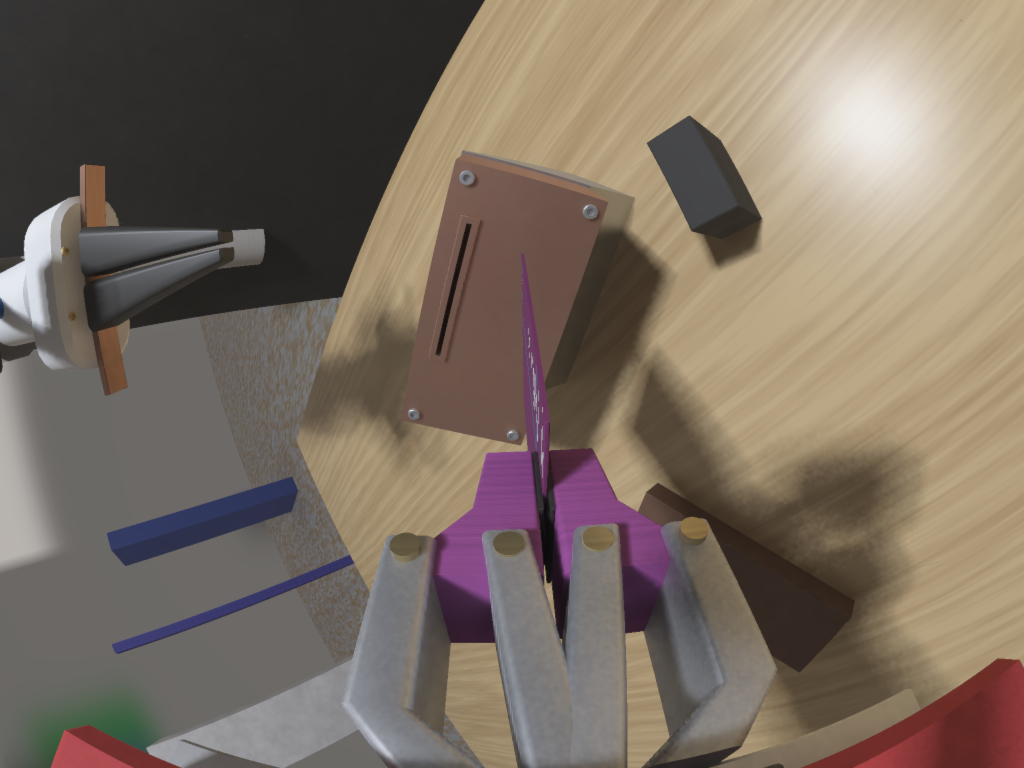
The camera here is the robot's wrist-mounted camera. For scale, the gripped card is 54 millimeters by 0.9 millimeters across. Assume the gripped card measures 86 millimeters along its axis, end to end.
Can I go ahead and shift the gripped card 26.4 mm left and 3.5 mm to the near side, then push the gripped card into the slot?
Not yet. Turn the gripped card 17 degrees clockwise, as seen from its back end. Then make that move, and slide it straight in.
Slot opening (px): (452, 293)
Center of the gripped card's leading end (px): (523, 330)
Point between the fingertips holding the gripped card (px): (539, 492)
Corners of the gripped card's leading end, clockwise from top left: (521, 257), (524, 257), (526, 393), (523, 393)
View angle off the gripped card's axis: 26 degrees
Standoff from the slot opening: 22.6 mm
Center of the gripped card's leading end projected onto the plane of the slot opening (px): (520, 305)
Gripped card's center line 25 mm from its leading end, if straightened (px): (528, 366)
